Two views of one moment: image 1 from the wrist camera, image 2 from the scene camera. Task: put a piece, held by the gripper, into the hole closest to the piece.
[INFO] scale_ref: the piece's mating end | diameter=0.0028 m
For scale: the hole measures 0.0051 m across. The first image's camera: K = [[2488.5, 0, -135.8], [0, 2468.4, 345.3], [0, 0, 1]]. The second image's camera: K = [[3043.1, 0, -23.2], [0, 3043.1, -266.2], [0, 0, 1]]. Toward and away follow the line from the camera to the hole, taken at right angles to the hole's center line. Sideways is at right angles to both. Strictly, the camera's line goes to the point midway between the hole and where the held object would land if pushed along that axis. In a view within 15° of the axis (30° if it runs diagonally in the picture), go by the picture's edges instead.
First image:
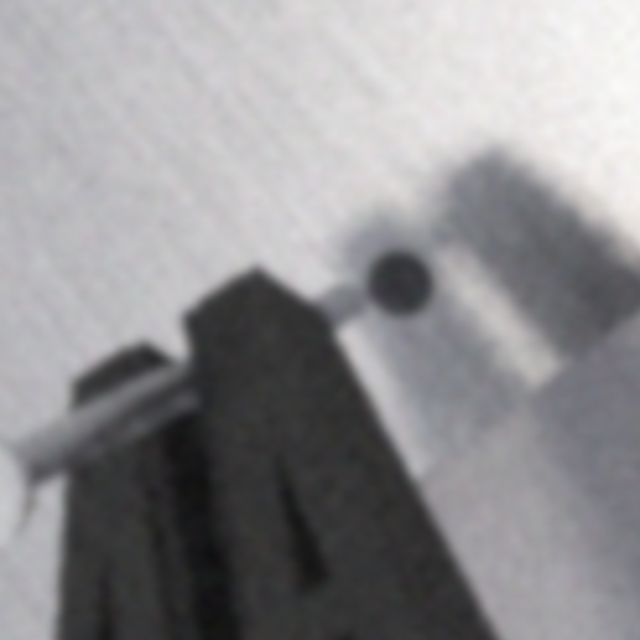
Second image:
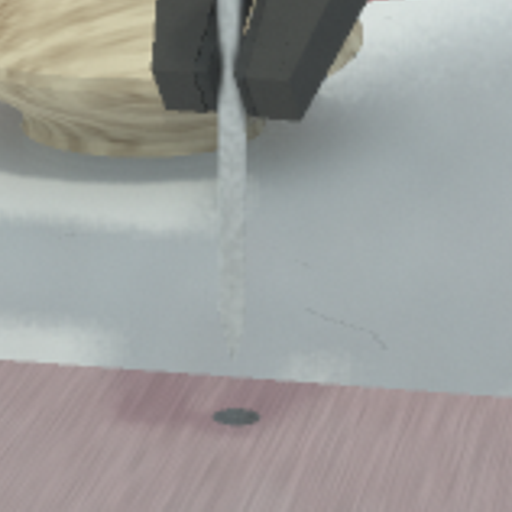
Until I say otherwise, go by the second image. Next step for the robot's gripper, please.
It's lined up and straight, so slide it straight in.
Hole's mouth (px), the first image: (399, 284)
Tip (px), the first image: (368, 291)
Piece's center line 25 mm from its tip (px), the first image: (235, 358)
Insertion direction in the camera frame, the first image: [0.50, -0.19, 0.84]
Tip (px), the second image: (233, 360)
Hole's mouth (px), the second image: (236, 417)
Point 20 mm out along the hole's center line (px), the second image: (234, 233)
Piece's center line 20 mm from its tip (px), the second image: (232, 175)
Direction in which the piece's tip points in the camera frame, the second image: [0.02, 0.99, 0.13]
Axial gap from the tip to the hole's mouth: 6 mm
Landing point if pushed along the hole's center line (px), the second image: (234, 418)
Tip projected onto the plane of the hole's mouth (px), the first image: (397, 277)

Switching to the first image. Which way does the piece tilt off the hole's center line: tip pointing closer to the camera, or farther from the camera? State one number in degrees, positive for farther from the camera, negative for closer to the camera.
0
